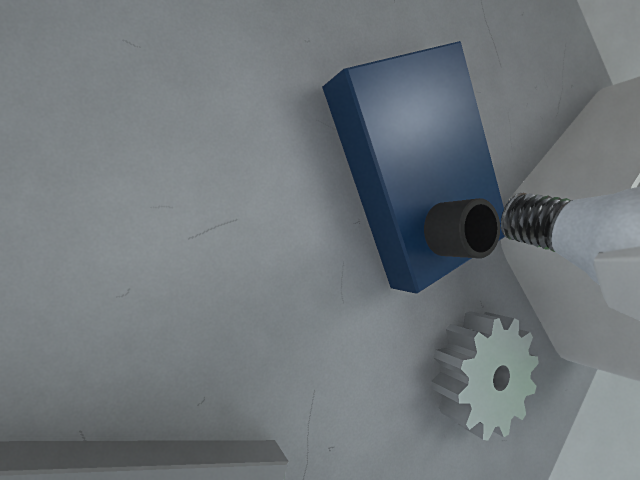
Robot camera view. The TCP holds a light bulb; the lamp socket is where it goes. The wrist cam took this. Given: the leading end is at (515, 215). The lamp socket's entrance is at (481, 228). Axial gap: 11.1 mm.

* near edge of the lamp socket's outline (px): (464, 229)
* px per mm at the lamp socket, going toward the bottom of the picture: 3.2
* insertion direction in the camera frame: [-0.45, -0.01, 0.89]
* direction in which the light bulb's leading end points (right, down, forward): [-0.47, -0.27, 0.84]
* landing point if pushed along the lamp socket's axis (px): (481, 217)
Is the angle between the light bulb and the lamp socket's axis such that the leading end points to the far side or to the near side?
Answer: near side
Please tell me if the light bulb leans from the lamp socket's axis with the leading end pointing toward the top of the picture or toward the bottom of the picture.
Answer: up
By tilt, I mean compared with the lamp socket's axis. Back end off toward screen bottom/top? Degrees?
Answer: Toward screen bottom, 15°
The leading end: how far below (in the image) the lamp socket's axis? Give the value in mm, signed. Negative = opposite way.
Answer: -3.4
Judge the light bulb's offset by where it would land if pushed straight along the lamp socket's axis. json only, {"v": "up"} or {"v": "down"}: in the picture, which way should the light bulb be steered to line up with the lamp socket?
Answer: {"v": "down"}
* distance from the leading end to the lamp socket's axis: 3.4 mm
